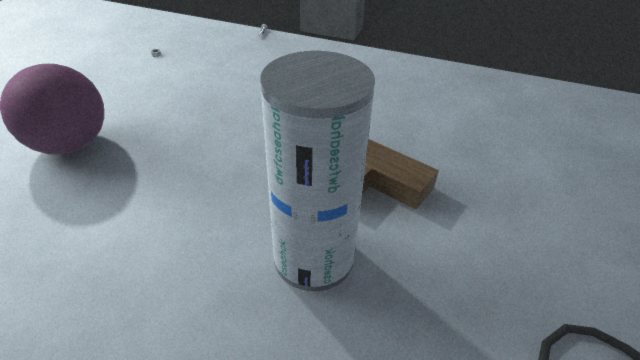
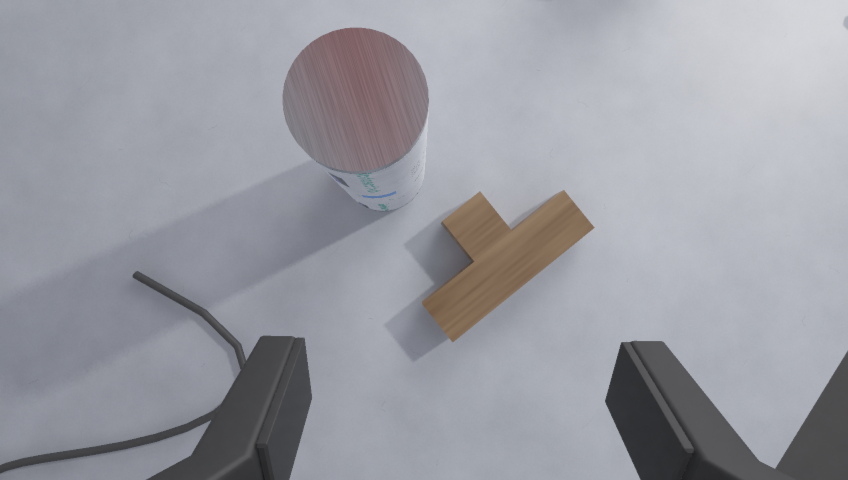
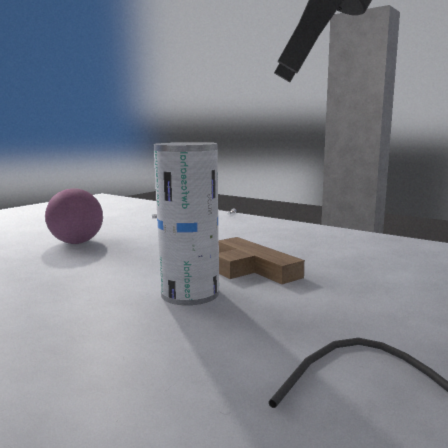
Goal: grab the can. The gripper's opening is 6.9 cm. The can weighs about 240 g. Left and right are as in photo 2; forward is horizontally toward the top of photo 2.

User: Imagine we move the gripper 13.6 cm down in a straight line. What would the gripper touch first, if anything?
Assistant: Nothing
